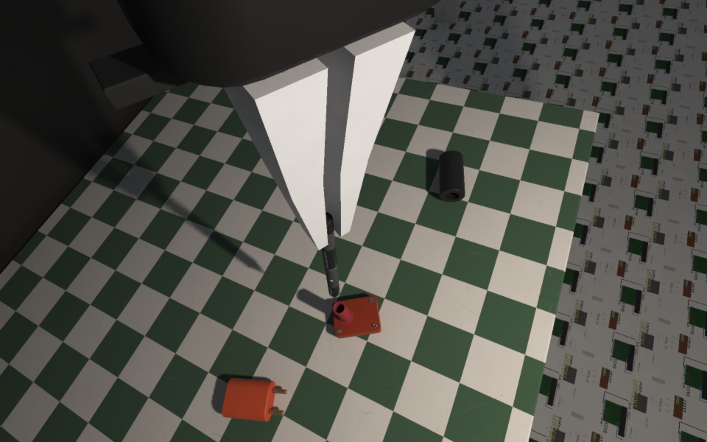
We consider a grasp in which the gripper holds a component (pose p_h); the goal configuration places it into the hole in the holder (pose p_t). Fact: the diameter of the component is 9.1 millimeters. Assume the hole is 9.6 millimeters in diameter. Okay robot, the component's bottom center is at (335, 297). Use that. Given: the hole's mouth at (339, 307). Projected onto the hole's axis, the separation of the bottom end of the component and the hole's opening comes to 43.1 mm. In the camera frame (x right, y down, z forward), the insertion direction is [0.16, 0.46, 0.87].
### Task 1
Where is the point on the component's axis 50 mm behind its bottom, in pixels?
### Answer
(332, 274)
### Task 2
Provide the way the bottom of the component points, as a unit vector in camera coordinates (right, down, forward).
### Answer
[0.00, 0.53, 0.85]
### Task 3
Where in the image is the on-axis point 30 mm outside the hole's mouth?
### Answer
(332, 300)
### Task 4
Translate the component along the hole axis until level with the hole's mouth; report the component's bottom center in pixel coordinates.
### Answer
(344, 309)
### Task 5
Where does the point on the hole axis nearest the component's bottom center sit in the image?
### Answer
(329, 296)
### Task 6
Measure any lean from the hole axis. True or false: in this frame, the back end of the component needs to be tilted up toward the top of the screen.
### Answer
False
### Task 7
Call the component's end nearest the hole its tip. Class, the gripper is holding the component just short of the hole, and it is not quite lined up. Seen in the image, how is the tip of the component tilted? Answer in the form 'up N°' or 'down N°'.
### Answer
down 4°
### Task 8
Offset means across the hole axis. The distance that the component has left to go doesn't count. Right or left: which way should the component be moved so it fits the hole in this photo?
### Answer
left
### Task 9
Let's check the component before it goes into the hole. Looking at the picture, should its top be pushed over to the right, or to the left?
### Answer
Left
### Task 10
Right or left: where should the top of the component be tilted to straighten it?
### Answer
left
